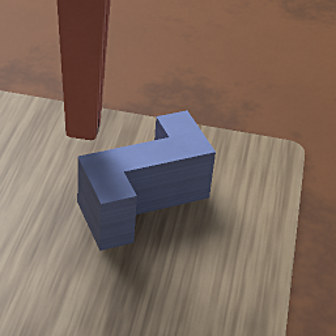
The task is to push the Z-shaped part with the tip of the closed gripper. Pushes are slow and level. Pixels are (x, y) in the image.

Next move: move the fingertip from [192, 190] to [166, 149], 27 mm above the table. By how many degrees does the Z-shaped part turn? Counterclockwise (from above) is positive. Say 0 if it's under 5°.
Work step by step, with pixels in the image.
In the image, it goes mostly up.
The center of mass is at [145, 177]. Projected to the push's height, it's at [146, 164].
The push's line passes right of the center of mass.
Pushing up, right of the center of mass, turns it counterclockwise.
Answer: 34
